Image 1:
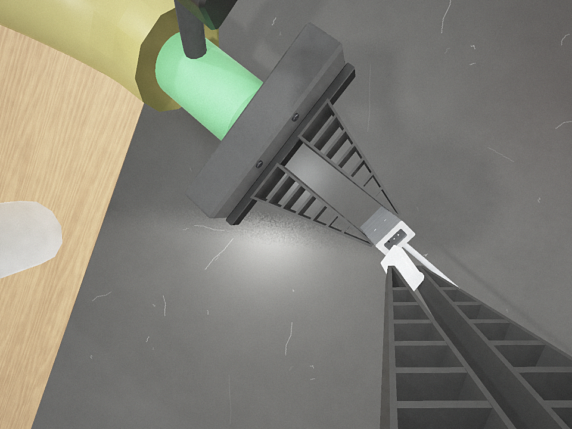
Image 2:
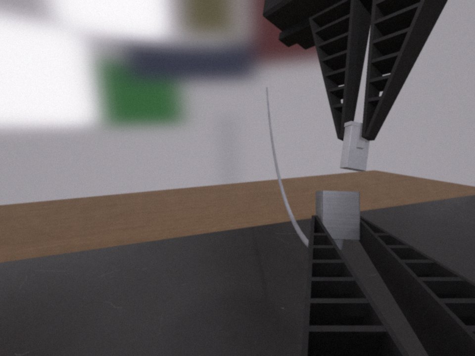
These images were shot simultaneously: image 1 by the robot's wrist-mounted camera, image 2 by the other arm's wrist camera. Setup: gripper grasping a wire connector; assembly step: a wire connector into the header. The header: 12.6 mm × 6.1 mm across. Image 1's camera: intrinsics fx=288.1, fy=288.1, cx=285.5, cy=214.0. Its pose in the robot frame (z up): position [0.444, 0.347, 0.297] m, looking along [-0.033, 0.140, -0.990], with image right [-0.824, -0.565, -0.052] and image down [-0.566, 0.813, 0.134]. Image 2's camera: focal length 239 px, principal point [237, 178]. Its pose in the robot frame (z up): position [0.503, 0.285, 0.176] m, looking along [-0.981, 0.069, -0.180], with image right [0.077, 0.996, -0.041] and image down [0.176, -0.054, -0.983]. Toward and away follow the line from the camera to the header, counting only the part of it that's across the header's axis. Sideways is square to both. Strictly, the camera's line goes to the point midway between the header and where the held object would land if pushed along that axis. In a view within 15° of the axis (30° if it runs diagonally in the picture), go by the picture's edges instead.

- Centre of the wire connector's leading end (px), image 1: [391, 255]
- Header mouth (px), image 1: [395, 240]
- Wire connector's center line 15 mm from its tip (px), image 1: [402, 273]
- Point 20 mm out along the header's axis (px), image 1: [415, 258]
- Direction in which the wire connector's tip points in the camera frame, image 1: [0.00, -0.40, 0.92]
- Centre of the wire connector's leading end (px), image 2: [352, 169]
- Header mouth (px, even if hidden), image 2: [336, 191]
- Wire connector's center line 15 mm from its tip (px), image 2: [356, 141]
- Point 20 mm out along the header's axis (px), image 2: [336, 154]
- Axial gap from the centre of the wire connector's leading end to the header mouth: 11.5 mm
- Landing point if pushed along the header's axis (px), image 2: [352, 191]
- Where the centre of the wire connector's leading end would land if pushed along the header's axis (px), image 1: [381, 245]
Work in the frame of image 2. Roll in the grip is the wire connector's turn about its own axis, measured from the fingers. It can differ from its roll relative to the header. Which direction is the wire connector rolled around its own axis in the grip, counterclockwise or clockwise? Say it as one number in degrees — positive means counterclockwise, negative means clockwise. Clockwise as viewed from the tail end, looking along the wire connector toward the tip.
-27
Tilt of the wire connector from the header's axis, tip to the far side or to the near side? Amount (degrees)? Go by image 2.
0°
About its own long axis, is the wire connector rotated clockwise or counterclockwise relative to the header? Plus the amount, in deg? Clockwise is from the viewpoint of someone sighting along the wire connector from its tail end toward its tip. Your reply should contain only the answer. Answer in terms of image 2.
16° counterclockwise
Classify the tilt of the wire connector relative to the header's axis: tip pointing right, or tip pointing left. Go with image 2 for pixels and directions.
Left
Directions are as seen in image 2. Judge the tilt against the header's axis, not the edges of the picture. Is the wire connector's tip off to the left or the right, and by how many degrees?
The left, 7°
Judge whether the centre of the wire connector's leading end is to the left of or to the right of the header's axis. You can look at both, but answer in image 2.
Right
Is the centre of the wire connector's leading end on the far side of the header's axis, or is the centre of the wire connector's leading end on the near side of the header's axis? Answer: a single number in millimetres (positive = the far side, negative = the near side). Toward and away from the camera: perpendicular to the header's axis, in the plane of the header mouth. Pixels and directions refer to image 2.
-0.8
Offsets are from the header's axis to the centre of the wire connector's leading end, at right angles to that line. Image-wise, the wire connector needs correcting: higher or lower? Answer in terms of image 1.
Higher
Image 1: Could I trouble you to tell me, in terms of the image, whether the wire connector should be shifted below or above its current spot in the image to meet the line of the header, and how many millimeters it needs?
Above, 7.2 mm
